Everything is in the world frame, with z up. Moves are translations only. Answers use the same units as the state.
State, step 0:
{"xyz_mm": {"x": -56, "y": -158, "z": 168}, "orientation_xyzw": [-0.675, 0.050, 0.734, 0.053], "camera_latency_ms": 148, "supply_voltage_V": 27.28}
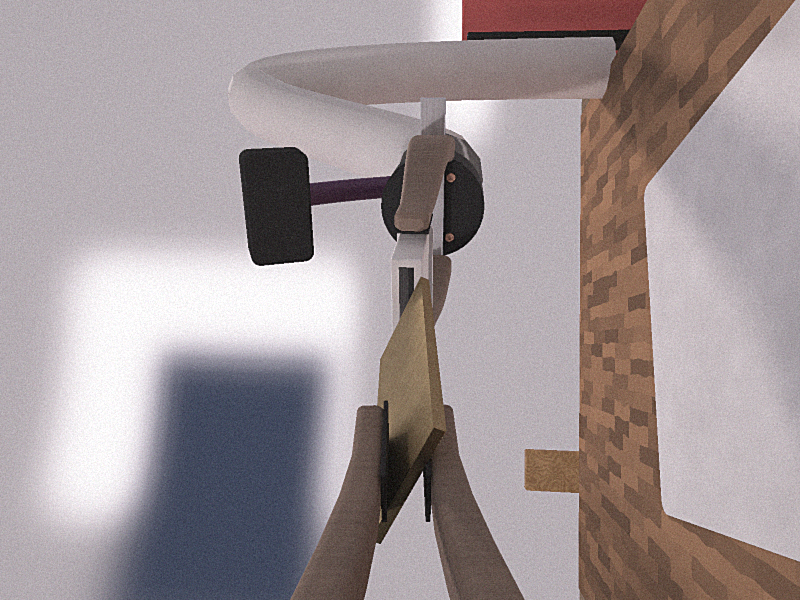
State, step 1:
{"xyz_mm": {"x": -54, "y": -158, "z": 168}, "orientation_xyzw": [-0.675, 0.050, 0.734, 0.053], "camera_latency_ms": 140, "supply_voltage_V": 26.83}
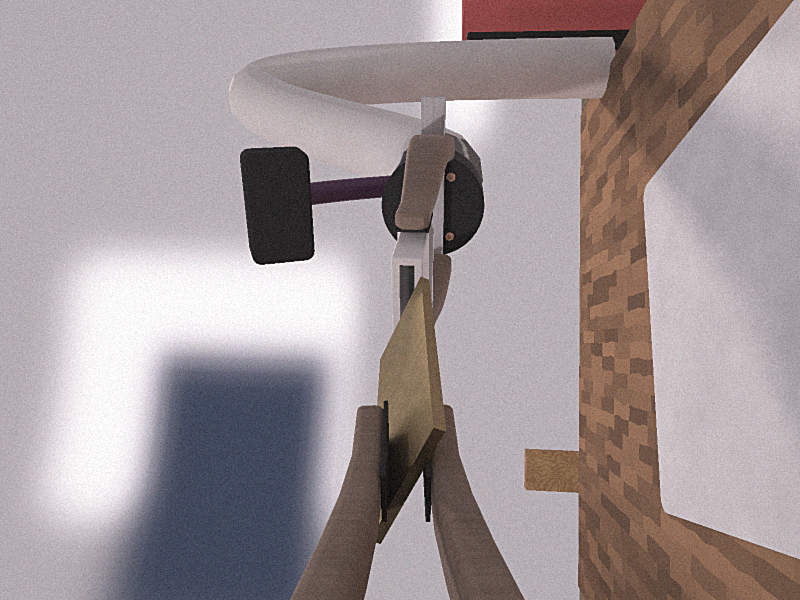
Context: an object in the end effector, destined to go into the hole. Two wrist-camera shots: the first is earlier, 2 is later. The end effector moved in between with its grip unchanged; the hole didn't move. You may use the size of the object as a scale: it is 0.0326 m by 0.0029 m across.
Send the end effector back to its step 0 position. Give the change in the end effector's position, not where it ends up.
{"x": -2, "y": 0, "z": 0}
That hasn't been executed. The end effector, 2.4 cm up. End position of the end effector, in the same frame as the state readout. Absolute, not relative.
{"x": -54, "y": -158, "z": 192}
